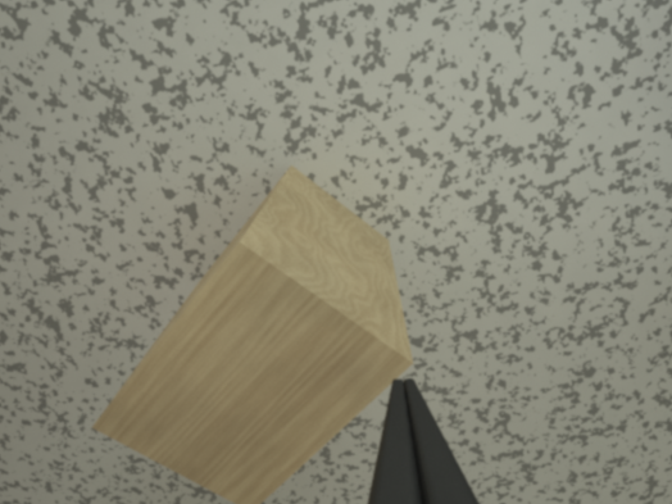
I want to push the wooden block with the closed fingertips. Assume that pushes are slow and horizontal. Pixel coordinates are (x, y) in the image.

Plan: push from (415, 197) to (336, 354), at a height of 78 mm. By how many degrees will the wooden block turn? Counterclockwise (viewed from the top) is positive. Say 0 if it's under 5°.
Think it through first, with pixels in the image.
In the image, it goes mostly down.
The center of mass is at (274, 312). Projected to the push's height, it's at (255, 369).
The push's line passes right of the center of mass.
Pushing down, right of the center of mass, turns it clockwise.
Answer: -16
